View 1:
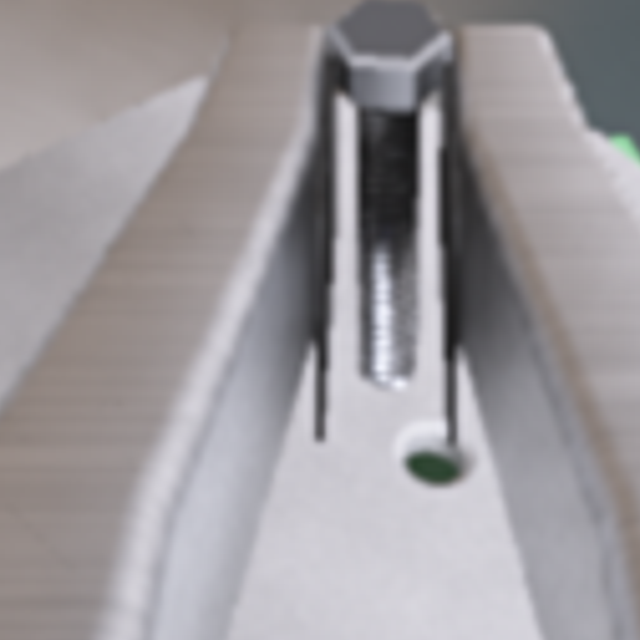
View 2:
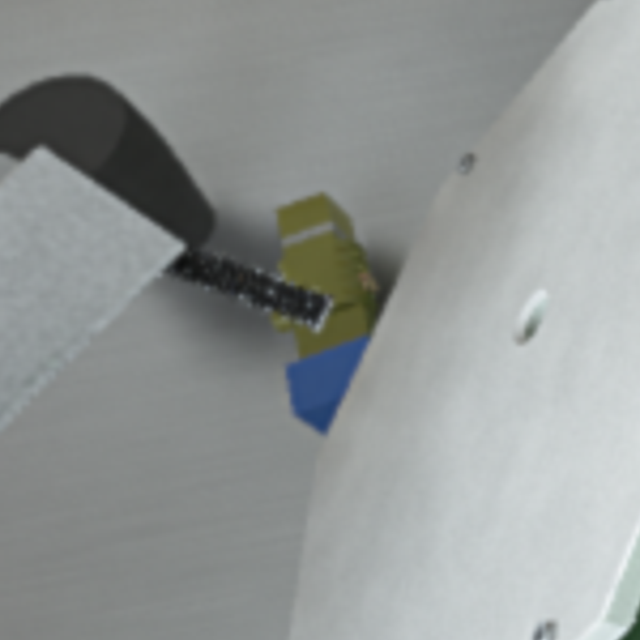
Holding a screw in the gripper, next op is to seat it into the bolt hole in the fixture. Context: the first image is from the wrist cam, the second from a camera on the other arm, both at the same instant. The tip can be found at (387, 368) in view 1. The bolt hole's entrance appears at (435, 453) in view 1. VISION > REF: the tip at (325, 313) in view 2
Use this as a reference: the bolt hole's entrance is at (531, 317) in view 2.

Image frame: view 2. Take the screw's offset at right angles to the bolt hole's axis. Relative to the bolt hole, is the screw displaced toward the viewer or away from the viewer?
Away from the viewer

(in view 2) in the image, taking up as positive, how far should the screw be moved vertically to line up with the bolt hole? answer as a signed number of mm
+9.7 mm

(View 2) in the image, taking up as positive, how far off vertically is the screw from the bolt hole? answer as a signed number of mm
-9.7 mm

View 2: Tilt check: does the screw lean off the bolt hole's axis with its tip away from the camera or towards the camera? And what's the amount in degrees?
8.9° towards
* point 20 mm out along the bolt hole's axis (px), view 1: (469, 329)
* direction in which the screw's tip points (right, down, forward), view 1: [-0.02, 0.78, 0.62]
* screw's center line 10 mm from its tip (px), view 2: (248, 285)
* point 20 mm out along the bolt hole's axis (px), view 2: (395, 265)
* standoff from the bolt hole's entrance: 23.3 mm
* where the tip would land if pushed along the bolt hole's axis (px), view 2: (485, 368)
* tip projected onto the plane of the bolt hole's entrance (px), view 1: (352, 515)

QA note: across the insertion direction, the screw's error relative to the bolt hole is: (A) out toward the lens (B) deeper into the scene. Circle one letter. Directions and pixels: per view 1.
A
